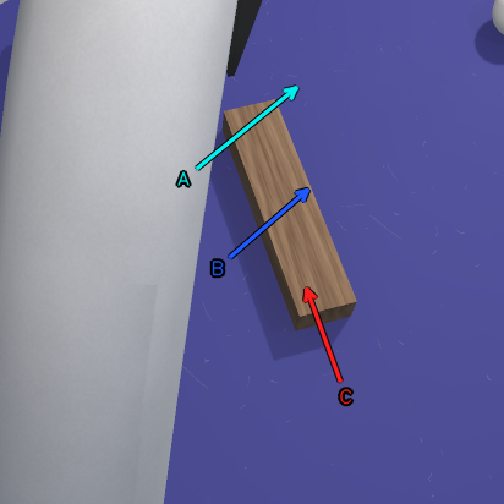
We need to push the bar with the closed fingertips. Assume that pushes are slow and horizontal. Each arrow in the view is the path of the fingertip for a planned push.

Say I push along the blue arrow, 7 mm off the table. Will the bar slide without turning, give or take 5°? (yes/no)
yes
